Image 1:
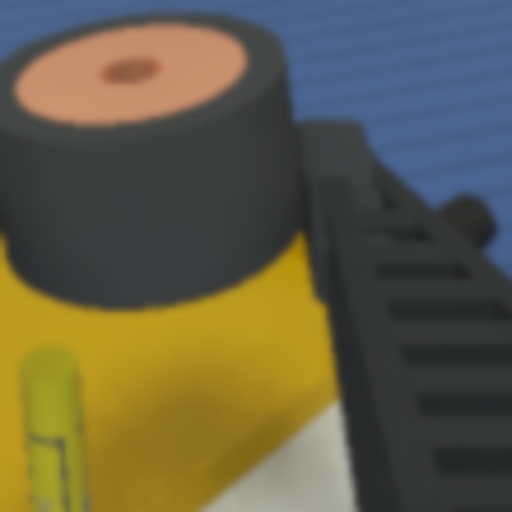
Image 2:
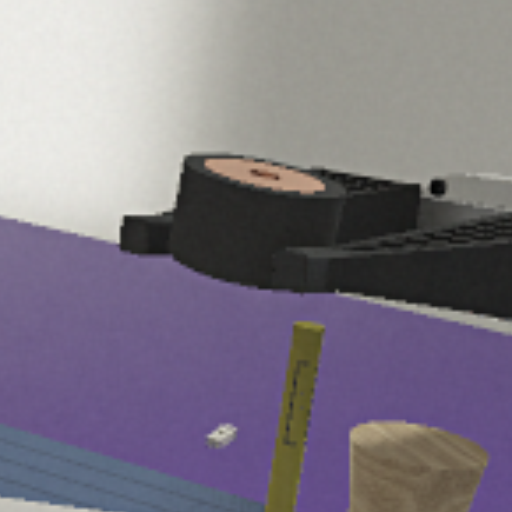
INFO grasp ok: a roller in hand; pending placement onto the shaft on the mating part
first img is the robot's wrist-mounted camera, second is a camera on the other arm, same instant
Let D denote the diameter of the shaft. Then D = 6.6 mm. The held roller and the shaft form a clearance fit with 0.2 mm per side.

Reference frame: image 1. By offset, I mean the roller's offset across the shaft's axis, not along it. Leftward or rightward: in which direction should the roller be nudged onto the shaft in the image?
Leftward

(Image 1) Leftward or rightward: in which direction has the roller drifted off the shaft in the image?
Rightward

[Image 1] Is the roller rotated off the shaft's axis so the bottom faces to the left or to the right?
Right

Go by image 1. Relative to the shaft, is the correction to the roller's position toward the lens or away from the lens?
Toward the lens

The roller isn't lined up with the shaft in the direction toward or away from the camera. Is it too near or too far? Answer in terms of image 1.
Too far

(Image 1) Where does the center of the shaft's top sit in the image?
[48, 363]

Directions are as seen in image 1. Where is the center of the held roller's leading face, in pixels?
[155, 230]

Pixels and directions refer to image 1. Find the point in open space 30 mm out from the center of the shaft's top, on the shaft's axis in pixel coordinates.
[27, 111]

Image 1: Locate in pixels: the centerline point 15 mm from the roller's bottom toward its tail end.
[136, 109]

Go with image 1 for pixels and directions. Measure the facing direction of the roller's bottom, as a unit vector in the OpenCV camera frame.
[0.14, 0.95, 0.28]

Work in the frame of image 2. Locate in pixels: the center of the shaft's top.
[309, 325]

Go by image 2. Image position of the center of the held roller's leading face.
[246, 266]

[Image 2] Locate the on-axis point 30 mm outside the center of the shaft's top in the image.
[332, 183]

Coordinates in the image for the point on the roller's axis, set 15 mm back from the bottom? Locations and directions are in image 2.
[260, 196]

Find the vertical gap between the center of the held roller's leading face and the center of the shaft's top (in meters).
0.0105 m

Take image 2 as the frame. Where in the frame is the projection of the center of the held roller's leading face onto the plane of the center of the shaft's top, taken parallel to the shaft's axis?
[239, 314]

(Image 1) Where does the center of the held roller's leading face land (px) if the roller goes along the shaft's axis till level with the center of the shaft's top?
[160, 312]

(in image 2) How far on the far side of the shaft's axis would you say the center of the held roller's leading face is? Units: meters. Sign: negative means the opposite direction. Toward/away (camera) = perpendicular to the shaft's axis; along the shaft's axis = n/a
0.0005
